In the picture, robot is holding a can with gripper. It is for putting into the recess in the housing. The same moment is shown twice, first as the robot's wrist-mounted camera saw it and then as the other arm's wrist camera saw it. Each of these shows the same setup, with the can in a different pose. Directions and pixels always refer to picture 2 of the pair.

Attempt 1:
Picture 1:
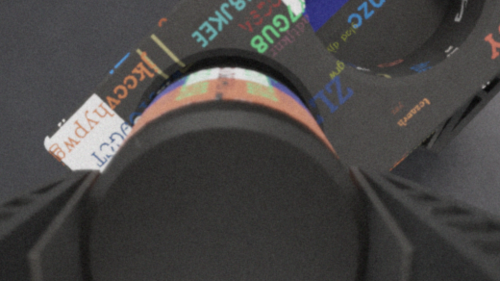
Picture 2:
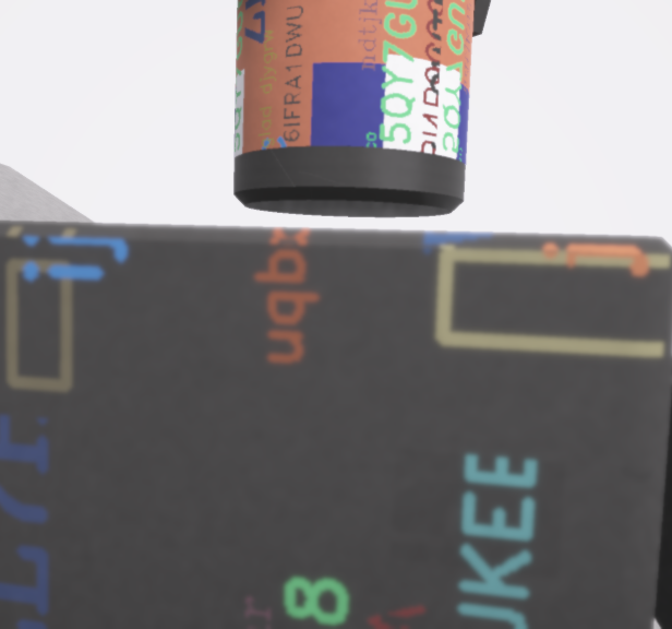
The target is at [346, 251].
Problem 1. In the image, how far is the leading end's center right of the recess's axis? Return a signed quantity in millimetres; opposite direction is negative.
0

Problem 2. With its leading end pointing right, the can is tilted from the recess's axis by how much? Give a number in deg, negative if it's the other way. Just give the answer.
0

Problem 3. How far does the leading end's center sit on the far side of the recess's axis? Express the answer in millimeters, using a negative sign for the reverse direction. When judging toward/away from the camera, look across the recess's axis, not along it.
0

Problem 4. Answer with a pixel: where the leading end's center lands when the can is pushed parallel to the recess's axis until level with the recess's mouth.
[346, 251]

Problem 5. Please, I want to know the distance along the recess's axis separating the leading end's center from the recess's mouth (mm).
8 mm

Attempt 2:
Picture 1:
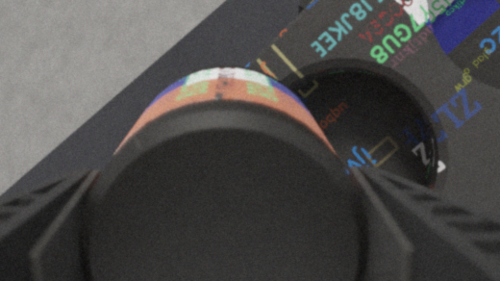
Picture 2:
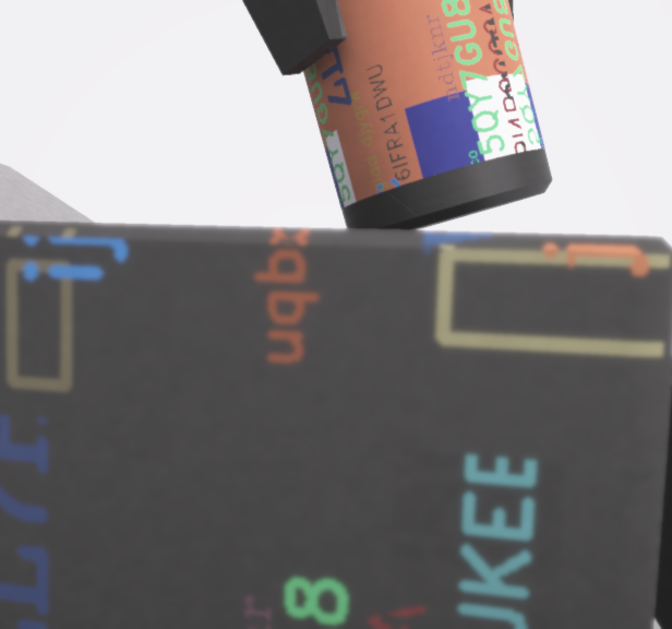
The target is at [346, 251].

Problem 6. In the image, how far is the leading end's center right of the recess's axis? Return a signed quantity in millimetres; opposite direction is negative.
21

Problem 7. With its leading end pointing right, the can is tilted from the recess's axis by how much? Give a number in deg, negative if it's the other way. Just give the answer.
18

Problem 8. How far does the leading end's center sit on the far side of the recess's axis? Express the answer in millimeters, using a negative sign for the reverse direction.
17

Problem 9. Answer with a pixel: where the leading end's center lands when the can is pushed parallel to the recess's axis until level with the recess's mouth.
[448, 255]

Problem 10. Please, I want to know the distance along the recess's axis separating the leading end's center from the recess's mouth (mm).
8 mm

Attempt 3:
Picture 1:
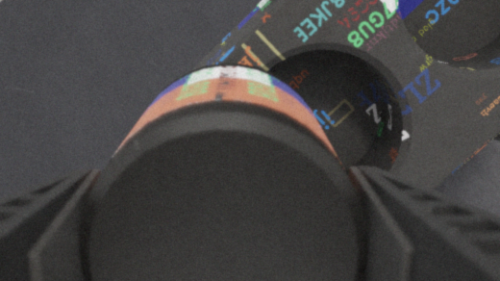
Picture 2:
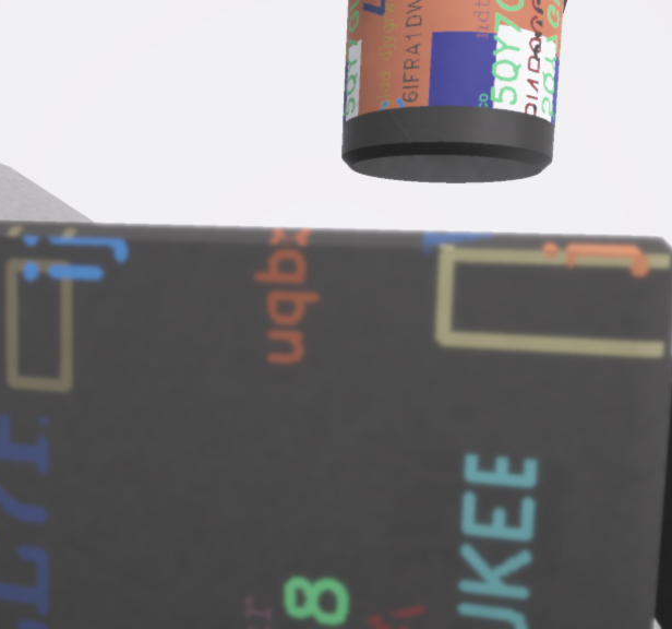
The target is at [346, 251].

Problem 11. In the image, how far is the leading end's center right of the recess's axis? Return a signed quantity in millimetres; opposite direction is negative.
19

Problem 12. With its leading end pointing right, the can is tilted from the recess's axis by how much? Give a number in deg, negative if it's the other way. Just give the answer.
-1

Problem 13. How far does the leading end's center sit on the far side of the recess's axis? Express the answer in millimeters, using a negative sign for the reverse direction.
16

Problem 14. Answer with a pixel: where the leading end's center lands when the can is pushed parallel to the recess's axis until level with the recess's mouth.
[439, 255]

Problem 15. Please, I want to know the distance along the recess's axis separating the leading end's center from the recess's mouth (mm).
18 mm

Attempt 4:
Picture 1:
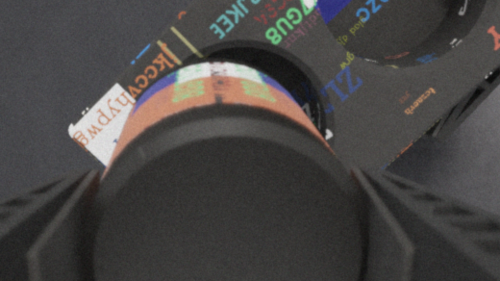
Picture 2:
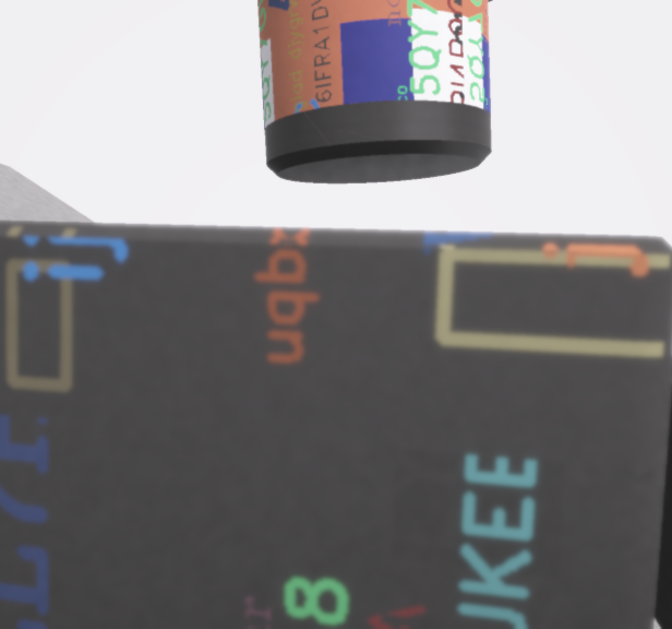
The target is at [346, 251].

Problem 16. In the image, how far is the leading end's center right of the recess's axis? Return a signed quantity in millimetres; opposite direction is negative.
6

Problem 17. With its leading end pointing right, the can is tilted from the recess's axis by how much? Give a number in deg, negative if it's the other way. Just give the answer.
5

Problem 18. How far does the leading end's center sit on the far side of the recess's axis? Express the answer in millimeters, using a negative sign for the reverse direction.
4

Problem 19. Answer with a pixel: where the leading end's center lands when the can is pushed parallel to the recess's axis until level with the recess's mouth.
[374, 252]

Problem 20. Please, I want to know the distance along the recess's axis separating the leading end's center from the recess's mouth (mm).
16 mm

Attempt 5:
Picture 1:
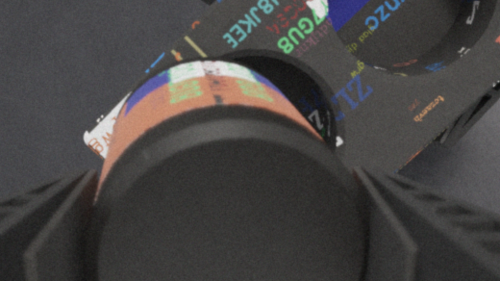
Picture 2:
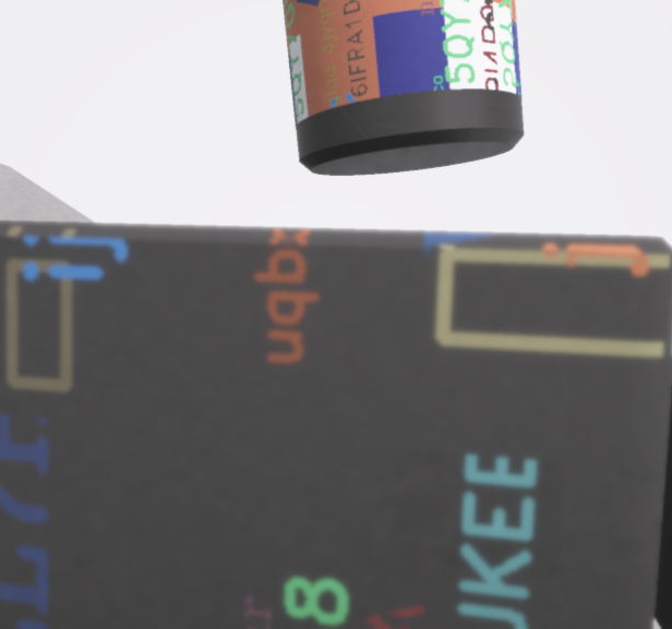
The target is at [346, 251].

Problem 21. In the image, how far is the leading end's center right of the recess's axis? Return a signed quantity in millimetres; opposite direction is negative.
12

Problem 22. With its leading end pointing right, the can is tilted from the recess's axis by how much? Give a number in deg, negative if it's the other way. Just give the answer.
7

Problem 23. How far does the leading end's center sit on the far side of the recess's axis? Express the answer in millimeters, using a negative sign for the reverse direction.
5

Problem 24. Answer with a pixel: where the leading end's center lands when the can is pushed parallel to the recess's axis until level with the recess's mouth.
[406, 253]

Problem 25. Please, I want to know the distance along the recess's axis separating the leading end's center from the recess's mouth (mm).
18 mm
